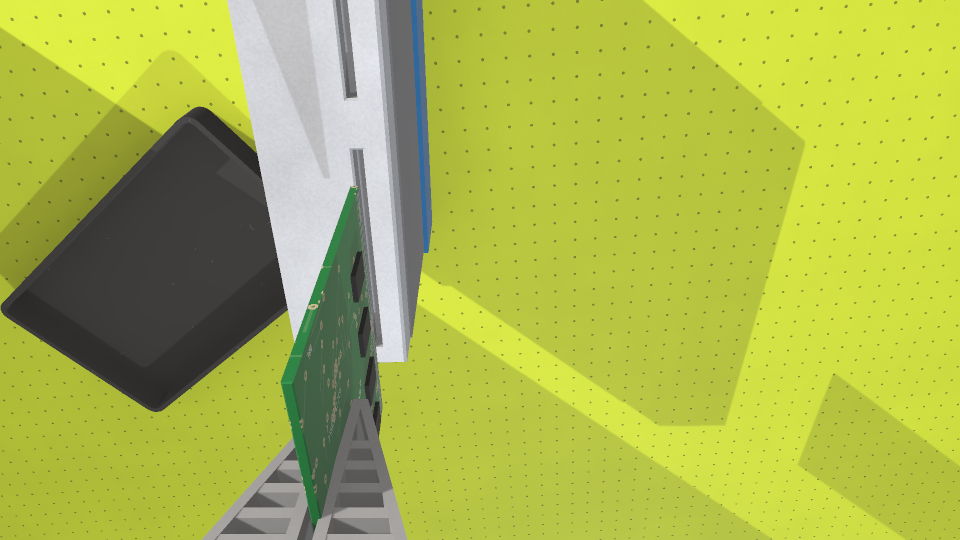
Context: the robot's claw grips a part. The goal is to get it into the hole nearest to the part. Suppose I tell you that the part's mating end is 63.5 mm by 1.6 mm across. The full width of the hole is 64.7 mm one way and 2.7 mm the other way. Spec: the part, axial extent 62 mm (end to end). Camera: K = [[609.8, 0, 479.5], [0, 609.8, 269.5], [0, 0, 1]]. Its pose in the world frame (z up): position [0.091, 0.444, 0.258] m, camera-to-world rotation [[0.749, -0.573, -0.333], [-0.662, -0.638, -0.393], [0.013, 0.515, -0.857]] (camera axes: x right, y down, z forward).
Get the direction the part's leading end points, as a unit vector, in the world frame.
[-0.02, 0.02, -1.00]
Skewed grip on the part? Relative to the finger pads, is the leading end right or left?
Left
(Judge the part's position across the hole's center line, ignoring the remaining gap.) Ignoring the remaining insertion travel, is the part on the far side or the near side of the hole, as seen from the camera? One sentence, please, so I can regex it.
It is on the near side.
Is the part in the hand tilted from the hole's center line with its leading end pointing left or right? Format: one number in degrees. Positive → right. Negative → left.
-1.5
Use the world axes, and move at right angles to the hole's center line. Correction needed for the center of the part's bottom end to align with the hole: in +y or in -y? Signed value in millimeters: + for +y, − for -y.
0.3
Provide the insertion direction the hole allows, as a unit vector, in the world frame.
[0.00, 0.00, -1.00]
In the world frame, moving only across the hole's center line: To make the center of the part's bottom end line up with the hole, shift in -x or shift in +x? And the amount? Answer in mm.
6.0 mm -x
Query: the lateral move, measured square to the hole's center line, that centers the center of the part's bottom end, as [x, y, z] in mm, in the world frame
[-6.0, 0.3, 0.0]
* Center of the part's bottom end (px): (368, 308)
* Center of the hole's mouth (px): (368, 258)
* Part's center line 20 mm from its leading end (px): (357, 361)
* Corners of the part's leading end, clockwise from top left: (351, 190), (358, 190), (382, 403), (376, 403)
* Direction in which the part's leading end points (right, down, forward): [-0.04, -0.52, 0.86]
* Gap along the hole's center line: 30.6 mm
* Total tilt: 1.5°
